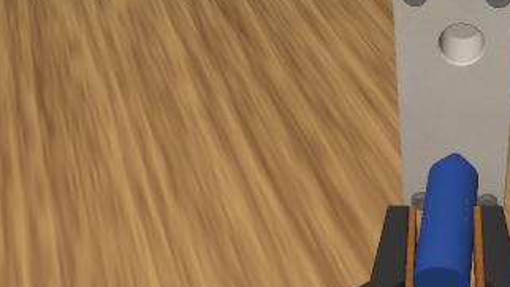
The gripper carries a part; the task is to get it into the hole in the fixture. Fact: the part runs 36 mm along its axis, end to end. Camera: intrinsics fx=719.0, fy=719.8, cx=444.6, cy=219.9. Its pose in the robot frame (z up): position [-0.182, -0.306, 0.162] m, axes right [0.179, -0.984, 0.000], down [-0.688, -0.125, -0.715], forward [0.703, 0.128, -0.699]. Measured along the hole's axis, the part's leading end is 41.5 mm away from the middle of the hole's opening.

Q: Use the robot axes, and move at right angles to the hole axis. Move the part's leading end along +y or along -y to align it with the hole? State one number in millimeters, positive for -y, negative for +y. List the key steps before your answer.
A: Move right ≈ 0.2 mm, along [0.14, -0.99, -0.02]
Move to the far side ≈ -2.5 mm, along [0.00, 0.02, -1.00]
y: 0.2 × -0.99 + -2.5 × 0.02 = -0.2 mm
So: 0.2
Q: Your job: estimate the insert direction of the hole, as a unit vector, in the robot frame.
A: [0.99, 0.14, 0.00]
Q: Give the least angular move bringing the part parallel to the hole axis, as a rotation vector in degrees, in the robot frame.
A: [0, 0, 3]
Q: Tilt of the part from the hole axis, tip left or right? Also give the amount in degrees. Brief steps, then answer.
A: Tip at [455, 158]
30 mm back along its center line: [443, 263]
If it were straight, that would be at [450, 263]
The difference has a component of 7.4 px left
At about 5.5 px/mm, that's 7.4 / 5.5 = 1.3 mm
Its back end leans asin(1.3 / 30) = 2° that way, so its tip points right
So: 2° right
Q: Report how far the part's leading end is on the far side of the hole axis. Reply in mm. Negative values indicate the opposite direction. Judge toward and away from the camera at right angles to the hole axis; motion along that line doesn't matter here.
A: 2.5
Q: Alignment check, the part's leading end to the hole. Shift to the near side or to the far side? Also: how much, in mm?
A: 2.5 mm to the near side
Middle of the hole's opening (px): [461, 45]
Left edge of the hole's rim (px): [439, 44]
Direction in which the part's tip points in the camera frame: [0.08, -0.70, 0.71]
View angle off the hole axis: 31°
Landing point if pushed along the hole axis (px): [460, 53]
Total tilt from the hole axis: 3°
